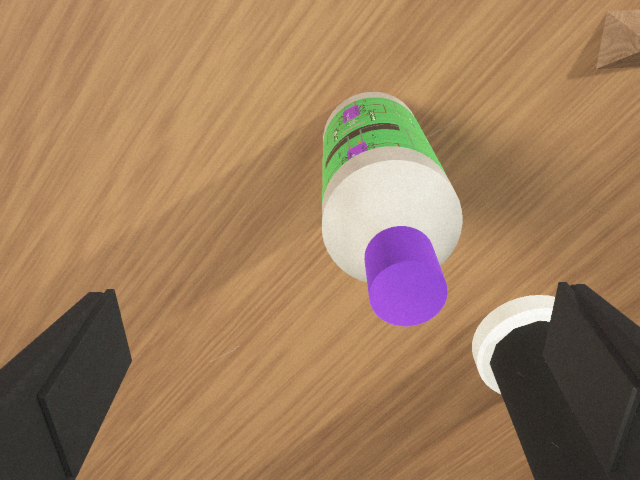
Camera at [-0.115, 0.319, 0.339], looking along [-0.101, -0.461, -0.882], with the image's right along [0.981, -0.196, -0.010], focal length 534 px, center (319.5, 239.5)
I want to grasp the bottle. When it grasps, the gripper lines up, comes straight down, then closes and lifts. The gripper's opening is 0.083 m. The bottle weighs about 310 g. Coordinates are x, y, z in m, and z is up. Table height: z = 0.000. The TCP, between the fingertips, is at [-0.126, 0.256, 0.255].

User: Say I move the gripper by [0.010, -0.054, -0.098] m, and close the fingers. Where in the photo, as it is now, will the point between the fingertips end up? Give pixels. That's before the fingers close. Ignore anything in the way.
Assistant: [381, 276]

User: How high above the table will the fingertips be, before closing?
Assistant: 0.157 m

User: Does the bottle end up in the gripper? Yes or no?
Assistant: Yes

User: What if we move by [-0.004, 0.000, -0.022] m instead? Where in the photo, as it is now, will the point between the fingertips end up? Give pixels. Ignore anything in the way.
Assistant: [318, 266]

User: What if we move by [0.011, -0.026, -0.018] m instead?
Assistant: [399, 354]

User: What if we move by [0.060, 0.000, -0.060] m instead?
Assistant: [540, 161]
